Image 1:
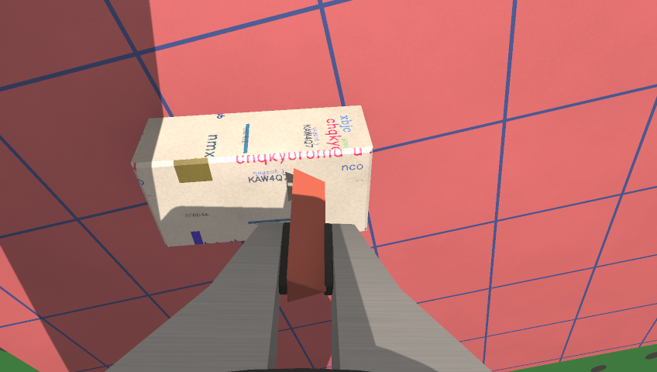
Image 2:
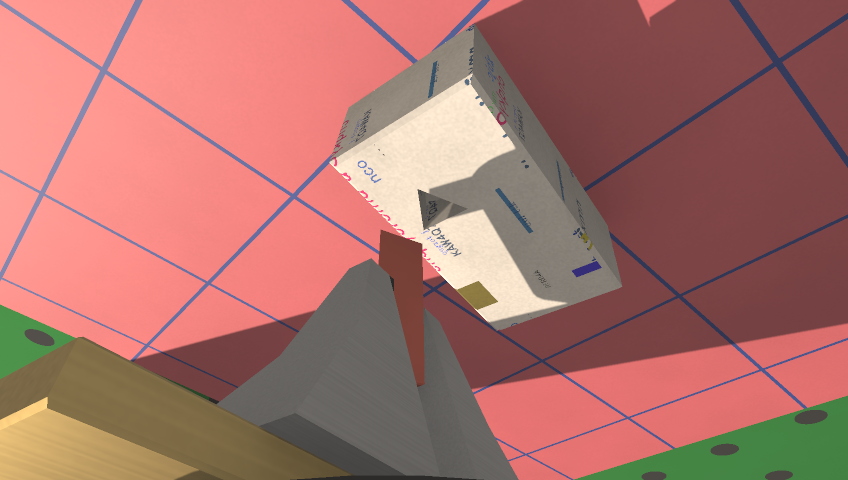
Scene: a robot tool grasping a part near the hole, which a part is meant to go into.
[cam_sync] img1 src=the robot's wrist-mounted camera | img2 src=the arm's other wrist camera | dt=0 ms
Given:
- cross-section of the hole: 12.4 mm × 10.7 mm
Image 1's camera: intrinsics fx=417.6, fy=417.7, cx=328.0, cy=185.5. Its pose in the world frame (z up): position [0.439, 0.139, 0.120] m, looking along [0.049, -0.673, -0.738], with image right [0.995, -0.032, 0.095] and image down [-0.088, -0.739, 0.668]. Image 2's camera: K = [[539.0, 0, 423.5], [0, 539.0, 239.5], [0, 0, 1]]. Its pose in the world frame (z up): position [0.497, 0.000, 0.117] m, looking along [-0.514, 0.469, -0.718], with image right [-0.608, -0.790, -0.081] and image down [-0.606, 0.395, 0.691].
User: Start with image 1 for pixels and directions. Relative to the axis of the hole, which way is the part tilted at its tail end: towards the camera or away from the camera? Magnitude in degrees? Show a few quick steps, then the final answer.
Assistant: Tip at [304, 180]
30 mm back along its center line: [300, 272]
If it were straight, that would be at [311, 267]
The difference has a component of 4.7 px away from the camera
At about 2.65 px/mm, that's 4.7 / 2.65 = 1.8 mm
Its tail end leans asin(1.8 / 30) = 3° that way, so its tip points towards the camera
=> Away, 3 degrees

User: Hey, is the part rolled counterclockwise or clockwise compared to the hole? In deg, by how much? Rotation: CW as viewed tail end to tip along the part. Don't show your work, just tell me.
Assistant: Clockwise, 4 degrees

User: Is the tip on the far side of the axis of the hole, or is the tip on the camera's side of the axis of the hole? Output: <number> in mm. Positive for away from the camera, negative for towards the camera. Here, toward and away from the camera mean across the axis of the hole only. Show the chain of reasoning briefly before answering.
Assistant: Image 1: tip at [304, 180], hole at [298, 186]
Image 2: tip at [396, 244], hole at [436, 209]
Let g be the gap along the axis, d the offset away from image 1's camera, and s the offset to the right in image 1
s ≈ 1.8 mm
In image 1 it looks -1.4 mm out along the axis: 0.67 g + 0.74 d - 0.01 s = -1.4
In image 2 it looks 8.4 mm out along the axis: 0.65 g - 0.48 d - 0.58 s = 8.4
Solving: g = 7.9 mm, d = -9.0 mm
=> -9.0

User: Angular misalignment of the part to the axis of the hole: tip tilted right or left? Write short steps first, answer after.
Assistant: Tip at [304, 180]
30 mm back along its center line: [300, 272]
If it were straight, that would be at [311, 267]
The difference has a component of 10.6 px left
At about 4.38 px/mm, that's 10.6 / 4.38 = 2.4 mm
Its tail end leans asin(2.4 / 30) = 5° that way, so its tip points right
=> Right

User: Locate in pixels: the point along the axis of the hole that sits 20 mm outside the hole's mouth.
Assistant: [301, 235]

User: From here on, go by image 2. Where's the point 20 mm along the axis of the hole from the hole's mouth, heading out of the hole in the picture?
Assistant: [429, 274]

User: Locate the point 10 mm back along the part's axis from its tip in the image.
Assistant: [395, 278]

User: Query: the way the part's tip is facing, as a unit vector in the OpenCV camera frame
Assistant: [-0.01, -0.71, 0.70]

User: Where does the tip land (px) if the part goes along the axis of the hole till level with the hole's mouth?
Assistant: [400, 220]

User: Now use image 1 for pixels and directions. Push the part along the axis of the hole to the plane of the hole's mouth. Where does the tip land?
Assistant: [302, 163]

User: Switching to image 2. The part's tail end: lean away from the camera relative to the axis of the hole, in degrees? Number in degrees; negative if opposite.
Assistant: 1

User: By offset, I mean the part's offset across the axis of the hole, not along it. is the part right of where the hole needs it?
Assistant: no

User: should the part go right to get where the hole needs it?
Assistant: yes
